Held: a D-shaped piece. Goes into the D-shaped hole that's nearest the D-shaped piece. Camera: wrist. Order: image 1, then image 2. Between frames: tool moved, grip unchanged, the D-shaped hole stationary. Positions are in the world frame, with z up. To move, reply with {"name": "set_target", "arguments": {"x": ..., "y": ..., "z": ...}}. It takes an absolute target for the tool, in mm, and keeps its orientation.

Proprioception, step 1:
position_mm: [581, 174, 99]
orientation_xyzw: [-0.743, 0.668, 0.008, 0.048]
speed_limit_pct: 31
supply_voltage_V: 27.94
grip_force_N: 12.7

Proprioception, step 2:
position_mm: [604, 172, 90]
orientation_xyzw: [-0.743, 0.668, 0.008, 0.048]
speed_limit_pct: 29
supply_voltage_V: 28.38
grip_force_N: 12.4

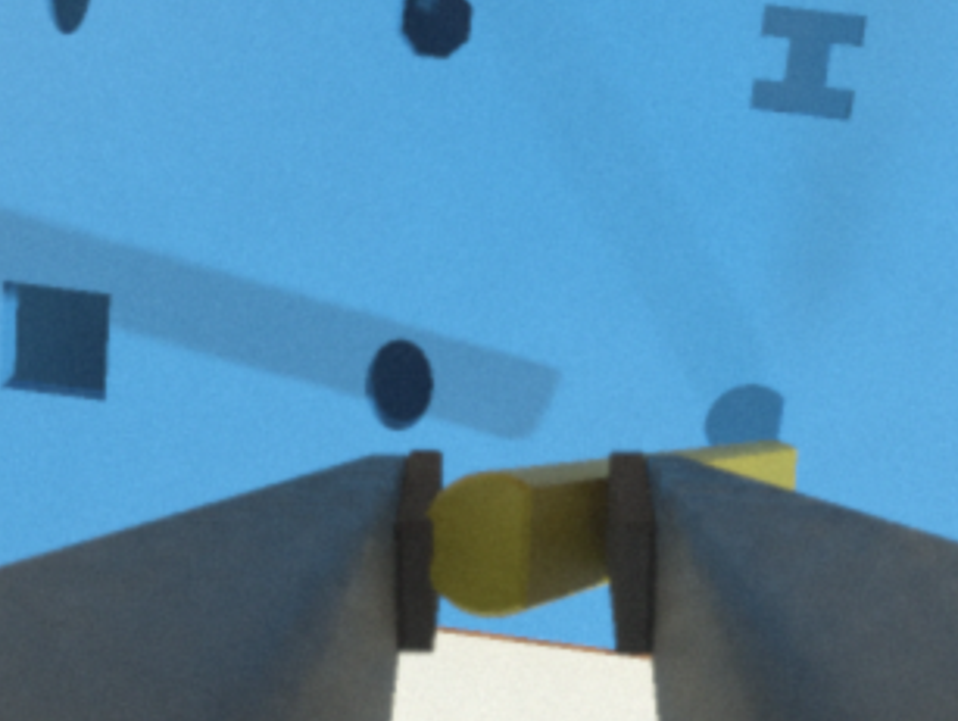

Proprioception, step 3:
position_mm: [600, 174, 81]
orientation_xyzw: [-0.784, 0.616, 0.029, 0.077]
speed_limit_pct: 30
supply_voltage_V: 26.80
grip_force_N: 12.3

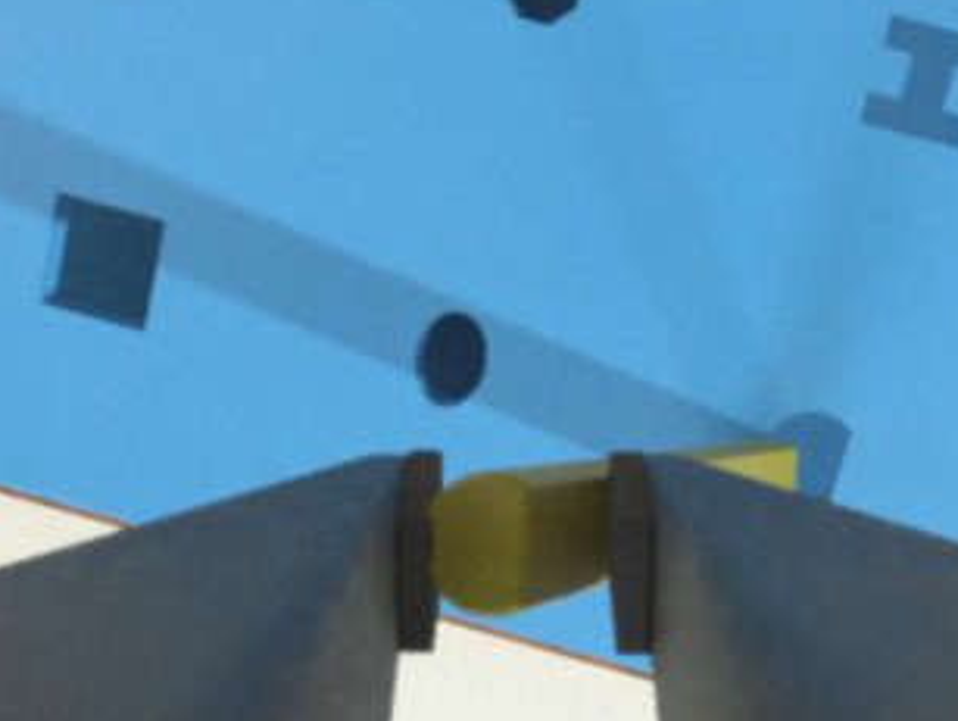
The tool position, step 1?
[581, 174, 99]
